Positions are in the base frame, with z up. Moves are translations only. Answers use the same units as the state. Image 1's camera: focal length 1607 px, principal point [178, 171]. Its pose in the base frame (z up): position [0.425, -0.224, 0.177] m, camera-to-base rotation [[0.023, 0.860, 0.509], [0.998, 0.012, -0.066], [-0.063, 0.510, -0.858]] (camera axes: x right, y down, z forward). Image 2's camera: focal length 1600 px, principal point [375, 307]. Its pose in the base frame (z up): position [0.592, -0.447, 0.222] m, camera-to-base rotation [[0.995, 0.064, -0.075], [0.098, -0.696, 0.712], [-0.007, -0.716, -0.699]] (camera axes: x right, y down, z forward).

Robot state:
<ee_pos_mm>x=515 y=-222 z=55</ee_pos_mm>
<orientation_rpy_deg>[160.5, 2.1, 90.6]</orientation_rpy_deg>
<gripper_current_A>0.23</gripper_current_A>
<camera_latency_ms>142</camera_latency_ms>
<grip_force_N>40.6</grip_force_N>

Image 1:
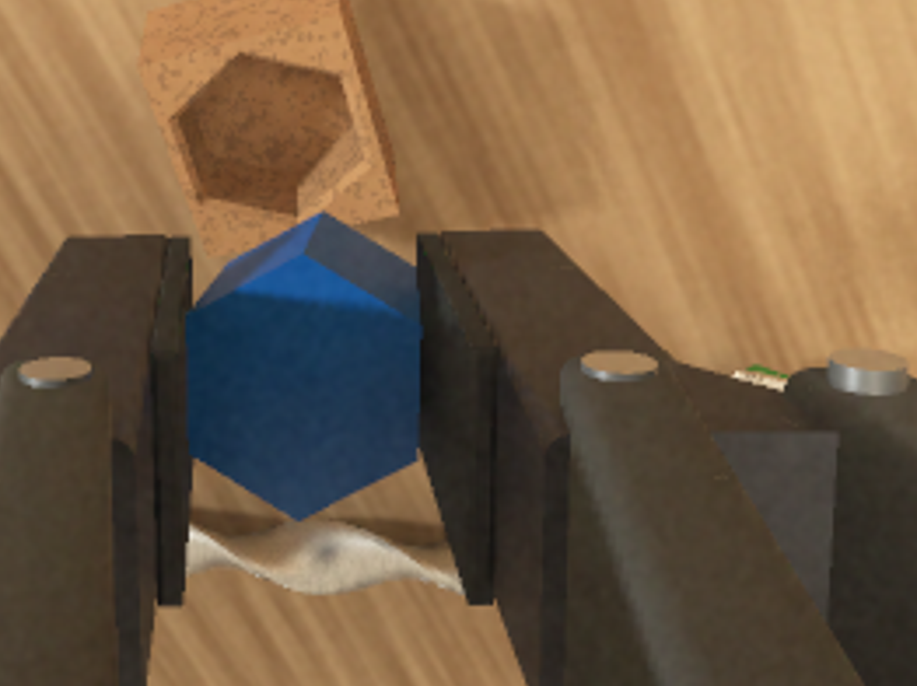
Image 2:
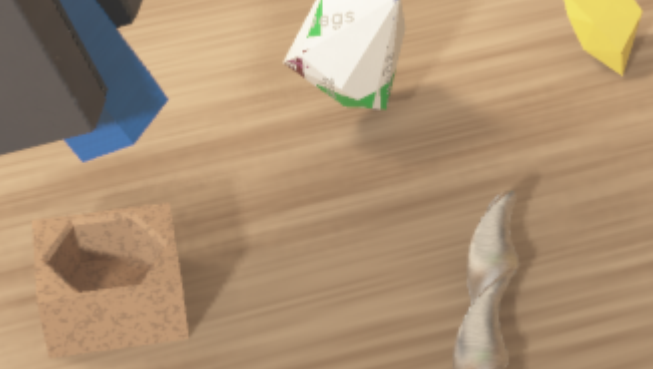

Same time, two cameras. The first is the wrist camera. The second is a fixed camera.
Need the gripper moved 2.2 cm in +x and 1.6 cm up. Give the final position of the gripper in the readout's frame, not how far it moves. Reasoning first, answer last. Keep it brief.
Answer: Now at x=515 y=-222 z=55
Move by x=22 y=0 z=16
x: 515 + 22 = 537
y: -222 + 0 = -222
z: 55 + 16 = 71
Final answer: x=537 y=-222 z=71
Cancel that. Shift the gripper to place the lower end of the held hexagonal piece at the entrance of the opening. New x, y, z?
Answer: x=510 y=-227 z=27
